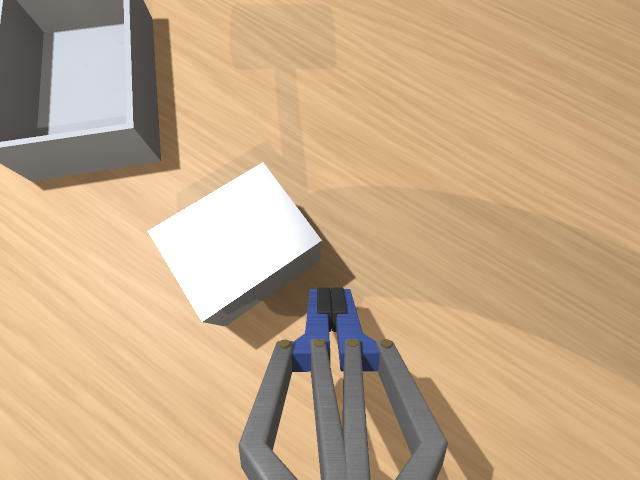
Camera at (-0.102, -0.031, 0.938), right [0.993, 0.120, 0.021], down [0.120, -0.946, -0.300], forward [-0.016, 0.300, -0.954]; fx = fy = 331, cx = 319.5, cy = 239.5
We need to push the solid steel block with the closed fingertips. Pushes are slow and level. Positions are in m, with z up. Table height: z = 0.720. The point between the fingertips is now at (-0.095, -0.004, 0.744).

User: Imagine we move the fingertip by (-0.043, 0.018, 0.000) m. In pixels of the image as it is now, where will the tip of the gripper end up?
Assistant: (262, 257)

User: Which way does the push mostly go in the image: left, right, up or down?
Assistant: left

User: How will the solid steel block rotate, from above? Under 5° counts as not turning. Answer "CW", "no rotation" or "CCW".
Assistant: no rotation
